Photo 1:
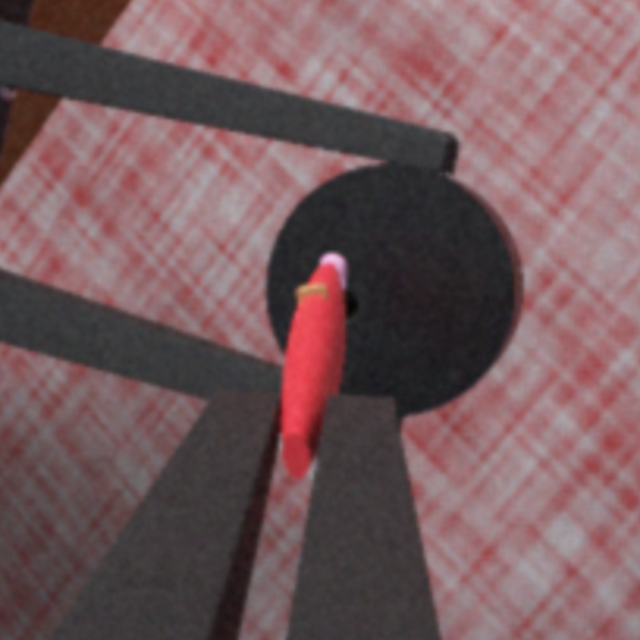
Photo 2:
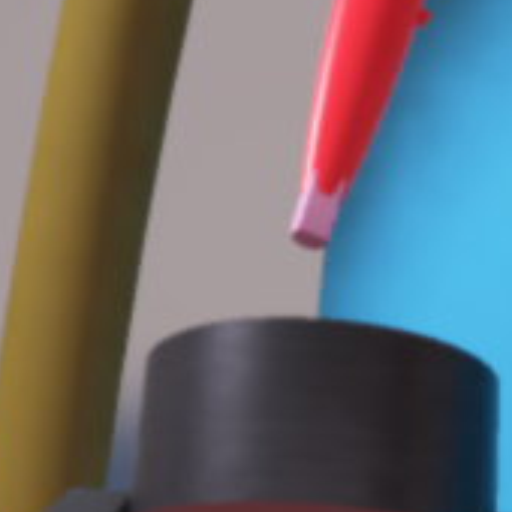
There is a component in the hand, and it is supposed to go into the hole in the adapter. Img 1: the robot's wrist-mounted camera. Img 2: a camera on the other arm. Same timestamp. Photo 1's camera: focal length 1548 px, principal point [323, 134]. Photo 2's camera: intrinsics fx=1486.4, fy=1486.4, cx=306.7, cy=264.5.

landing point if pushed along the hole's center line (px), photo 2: [299, 357]
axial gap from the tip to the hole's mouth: 11.8 mm
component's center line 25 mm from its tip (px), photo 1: [322, 319]
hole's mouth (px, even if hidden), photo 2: [357, 361]
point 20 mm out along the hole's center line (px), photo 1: [312, 313]

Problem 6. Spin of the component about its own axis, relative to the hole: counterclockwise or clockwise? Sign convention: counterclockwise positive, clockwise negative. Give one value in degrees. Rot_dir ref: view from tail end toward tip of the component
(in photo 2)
20

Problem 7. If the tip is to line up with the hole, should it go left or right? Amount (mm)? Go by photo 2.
5.2 mm right
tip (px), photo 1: [332, 268]
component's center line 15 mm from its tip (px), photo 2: [344, 117]

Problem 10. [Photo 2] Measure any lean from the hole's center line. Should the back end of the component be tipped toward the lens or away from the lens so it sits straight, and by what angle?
Toward the lens, 10°

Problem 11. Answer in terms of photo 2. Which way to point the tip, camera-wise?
Away from the camera.
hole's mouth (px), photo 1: [343, 305]

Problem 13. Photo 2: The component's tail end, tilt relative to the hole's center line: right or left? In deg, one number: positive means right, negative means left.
10

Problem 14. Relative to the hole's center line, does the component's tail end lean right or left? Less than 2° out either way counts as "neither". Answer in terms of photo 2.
right

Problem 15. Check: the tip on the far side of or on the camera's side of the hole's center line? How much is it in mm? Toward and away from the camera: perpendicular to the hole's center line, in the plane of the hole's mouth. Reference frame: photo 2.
0.0 mm

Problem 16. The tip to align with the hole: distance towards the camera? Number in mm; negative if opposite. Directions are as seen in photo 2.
0.0
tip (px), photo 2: [309, 238]
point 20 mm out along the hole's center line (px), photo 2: [369, 164]
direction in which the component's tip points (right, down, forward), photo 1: [0.05, -0.14, 0.99]
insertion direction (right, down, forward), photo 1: [0.20, 0.06, 0.98]
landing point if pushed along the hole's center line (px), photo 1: [350, 266]
